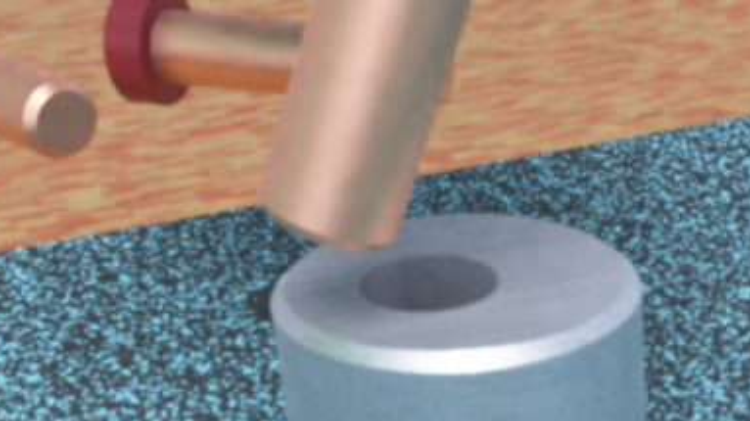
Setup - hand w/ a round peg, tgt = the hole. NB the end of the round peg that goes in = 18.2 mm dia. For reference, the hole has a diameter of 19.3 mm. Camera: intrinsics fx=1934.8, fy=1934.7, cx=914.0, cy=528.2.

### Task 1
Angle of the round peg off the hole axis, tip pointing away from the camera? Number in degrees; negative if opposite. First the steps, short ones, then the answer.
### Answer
If it were straight, the round peg would be seen about 68° from end-on
It's seen about 72° from end-on
Its top leans 72 - 68 = 4° away from the camera, so its tip points toward the camera
Final answer: -4

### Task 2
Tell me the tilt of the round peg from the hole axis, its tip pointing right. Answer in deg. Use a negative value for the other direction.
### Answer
-22

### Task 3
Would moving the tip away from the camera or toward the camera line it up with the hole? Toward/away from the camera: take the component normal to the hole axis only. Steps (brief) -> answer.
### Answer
Tip at (324, 227), hole at (429, 282)
Gap along the axis ≈ 12.9 mm
Pushed straight in, it lands at (335, 317)
Its miss has a component of 27.8 px toward the camera
Scale that way ≈ 3.05 px/mm
Offset = 27.8 / 3.05 = 9.1 mm
Final answer: Away
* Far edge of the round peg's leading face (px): (322, 210)
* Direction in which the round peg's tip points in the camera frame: [-0.38, 0.86, 0.34]
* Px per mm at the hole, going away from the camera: 3.0
